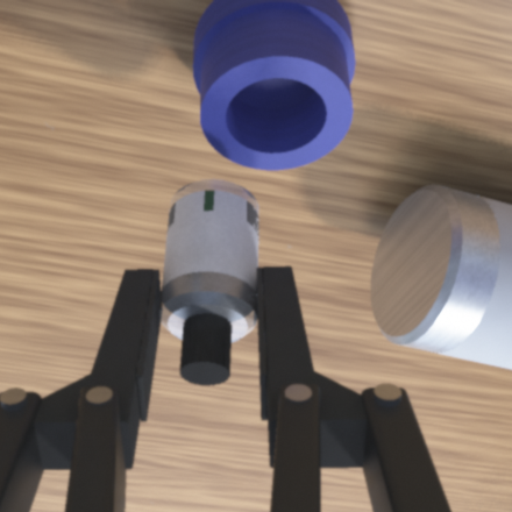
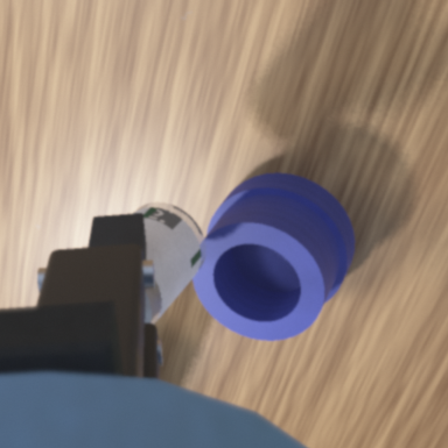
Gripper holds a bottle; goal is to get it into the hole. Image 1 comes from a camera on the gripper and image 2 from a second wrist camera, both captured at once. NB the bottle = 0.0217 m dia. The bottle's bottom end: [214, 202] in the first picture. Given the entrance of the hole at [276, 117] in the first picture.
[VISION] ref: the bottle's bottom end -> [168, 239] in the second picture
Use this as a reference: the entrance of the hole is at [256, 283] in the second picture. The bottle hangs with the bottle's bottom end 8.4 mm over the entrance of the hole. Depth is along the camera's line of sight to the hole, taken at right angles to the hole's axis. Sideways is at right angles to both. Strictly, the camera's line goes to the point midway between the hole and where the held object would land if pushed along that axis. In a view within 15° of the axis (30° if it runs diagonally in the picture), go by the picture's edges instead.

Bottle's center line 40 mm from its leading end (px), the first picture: [206, 344]
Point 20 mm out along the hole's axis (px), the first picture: [279, 181]
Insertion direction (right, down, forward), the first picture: [0.02, -0.81, 0.59]
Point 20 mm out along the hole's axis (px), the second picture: [230, 325]
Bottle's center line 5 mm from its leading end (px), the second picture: [160, 247]
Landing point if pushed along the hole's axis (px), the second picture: [181, 223]
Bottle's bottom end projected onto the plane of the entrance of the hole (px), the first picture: [214, 177]

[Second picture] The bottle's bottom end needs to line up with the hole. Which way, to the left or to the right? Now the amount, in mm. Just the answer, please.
Right, 24.6 mm

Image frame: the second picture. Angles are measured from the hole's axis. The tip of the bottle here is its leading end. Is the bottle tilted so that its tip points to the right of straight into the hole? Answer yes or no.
yes

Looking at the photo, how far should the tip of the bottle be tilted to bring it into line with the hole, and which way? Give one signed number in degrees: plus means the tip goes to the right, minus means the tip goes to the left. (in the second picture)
-3°

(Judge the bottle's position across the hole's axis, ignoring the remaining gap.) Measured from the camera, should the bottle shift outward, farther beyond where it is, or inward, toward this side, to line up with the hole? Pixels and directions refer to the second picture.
Outward

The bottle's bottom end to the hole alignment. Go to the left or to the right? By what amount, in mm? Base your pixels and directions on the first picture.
Right, 14.9 mm

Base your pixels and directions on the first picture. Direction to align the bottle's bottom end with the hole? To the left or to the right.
Right
